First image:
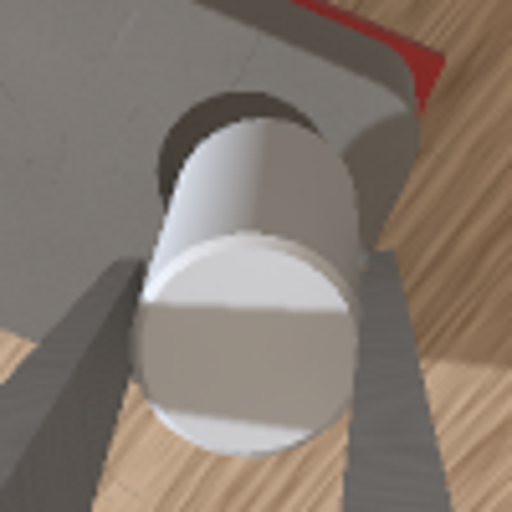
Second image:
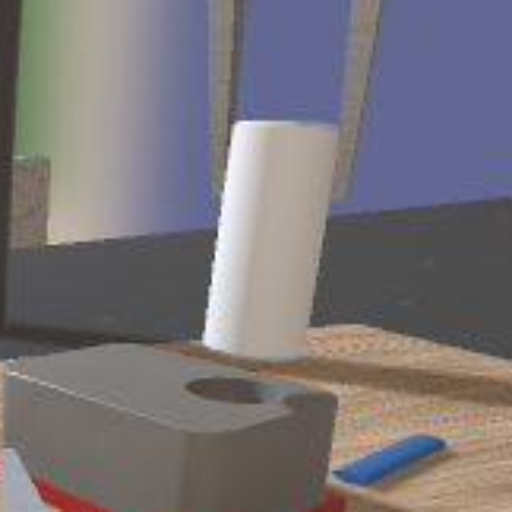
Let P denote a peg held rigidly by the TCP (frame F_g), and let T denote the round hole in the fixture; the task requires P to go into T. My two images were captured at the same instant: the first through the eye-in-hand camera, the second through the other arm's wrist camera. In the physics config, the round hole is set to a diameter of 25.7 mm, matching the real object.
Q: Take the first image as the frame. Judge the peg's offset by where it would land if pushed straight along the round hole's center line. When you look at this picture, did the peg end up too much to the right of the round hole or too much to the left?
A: right
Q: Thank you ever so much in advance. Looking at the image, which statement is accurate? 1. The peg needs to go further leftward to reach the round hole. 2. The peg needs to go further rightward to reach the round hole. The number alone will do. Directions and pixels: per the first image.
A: 1
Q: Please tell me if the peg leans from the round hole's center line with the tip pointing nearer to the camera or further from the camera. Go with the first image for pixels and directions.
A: Further
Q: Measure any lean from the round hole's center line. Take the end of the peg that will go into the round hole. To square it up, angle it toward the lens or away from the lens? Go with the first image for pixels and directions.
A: Toward the lens
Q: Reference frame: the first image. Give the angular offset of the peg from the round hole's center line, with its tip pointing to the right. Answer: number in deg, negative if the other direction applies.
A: -1
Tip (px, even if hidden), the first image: (265, 205)
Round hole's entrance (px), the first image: (245, 176)
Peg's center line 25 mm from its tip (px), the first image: (259, 258)
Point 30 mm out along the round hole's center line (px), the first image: (227, 243)
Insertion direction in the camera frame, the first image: [0.00, -0.29, 0.96]
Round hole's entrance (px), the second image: (233, 390)
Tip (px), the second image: (252, 351)
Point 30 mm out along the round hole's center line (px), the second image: (245, 278)
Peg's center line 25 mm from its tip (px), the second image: (266, 255)
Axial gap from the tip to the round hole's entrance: 11 mm
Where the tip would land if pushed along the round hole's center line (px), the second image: (247, 392)
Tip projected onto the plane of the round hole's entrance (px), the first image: (270, 181)
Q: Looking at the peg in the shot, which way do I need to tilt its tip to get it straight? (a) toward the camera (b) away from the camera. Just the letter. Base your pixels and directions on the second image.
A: b
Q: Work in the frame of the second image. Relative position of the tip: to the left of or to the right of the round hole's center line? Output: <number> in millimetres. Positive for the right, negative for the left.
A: 4
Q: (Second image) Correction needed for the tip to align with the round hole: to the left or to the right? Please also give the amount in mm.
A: 4 mm left
